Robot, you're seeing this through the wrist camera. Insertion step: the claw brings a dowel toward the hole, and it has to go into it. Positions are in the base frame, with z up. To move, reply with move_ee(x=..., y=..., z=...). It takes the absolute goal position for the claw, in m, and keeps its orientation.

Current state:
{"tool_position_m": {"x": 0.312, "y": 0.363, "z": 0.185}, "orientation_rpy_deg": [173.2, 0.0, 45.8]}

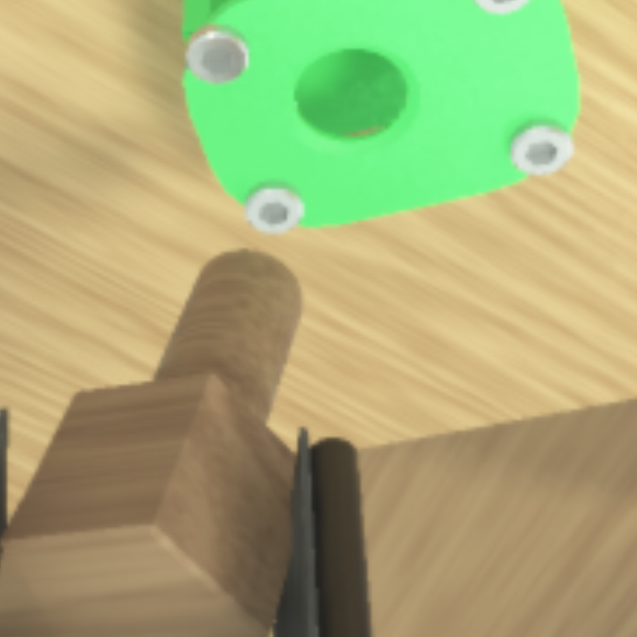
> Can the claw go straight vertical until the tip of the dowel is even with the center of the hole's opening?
move_ee(x=0.312, y=0.363, z=0.162)
